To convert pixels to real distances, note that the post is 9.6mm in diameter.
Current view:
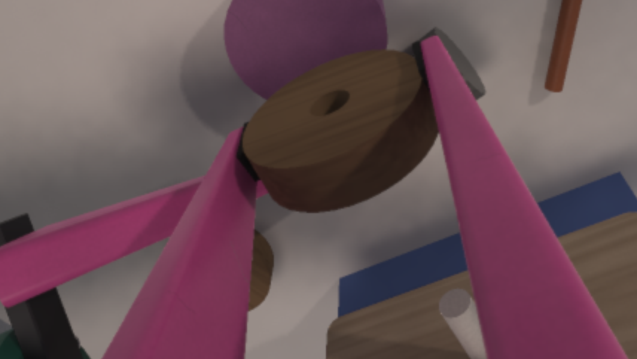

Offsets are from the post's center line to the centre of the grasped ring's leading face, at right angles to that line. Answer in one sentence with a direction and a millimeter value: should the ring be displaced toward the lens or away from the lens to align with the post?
It should be displaced 3.0 mm away from the lens.

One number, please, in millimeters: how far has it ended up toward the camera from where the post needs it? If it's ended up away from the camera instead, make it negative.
+3.0 mm

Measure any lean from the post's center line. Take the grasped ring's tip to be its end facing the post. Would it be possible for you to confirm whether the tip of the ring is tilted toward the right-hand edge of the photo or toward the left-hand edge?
It is tilted toward the left-hand edge.

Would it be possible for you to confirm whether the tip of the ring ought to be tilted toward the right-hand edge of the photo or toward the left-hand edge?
It ought to be tilted toward the right-hand edge.

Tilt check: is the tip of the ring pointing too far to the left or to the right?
left

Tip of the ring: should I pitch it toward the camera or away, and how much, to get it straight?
Toward, 2°
